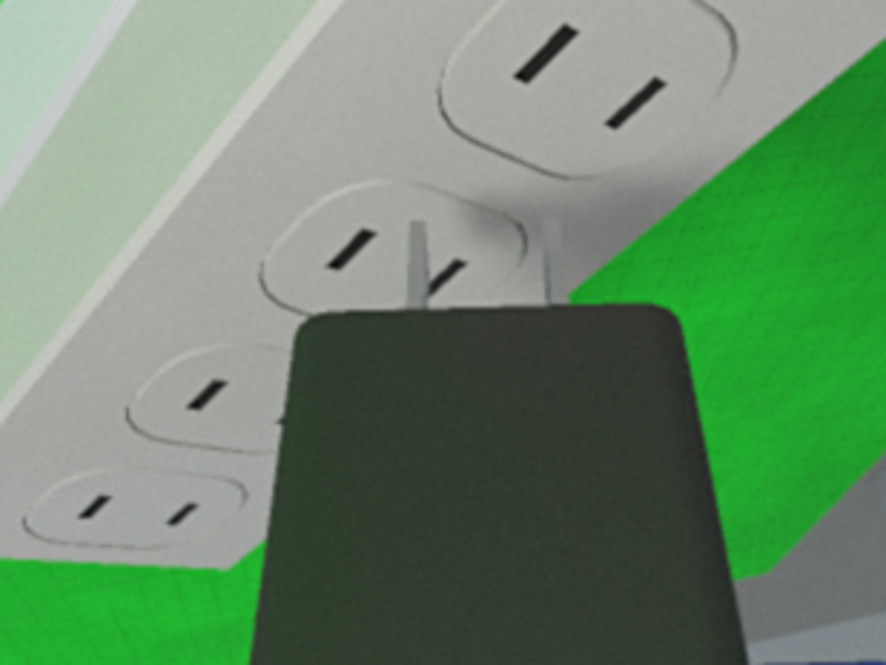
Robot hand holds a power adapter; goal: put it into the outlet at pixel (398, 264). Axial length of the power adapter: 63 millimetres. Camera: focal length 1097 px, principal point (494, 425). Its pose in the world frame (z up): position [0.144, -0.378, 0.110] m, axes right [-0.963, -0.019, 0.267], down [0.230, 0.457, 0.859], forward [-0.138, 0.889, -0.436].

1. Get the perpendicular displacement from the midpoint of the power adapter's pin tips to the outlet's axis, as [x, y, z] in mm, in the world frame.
[7.7, 9.8, 0.0]
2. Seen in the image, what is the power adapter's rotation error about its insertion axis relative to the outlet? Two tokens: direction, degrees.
anticlockwise 41.7
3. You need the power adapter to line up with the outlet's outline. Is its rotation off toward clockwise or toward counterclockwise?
It's off toward counterclockwise.
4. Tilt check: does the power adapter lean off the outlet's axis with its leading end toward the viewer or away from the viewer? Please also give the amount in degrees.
16.5° away
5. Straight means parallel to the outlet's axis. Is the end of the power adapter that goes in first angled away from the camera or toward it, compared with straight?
away
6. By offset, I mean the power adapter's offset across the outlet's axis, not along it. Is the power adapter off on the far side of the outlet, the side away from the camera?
No
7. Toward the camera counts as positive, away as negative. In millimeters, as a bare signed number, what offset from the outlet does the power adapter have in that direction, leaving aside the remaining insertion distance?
8.5
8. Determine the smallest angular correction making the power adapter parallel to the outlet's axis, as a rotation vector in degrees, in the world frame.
[-14, -14, 0]
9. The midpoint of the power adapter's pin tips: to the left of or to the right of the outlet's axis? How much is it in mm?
9.1 mm right
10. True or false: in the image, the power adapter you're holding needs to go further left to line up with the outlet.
True
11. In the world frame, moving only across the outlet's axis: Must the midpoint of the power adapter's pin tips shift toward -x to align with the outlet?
No
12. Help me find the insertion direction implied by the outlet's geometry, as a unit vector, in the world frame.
[0.00, 0.00, -1.00]
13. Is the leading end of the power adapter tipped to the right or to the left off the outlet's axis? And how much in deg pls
11.6° right
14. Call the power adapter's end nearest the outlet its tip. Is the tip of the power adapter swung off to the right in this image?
Yes.
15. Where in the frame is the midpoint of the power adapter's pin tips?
(485, 242)
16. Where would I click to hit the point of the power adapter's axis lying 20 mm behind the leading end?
(490, 393)
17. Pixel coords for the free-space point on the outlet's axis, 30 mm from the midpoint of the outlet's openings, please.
(471, 517)
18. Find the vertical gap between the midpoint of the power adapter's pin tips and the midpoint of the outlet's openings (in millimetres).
6.6
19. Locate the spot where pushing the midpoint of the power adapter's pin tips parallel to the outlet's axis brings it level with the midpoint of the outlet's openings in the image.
(468, 190)
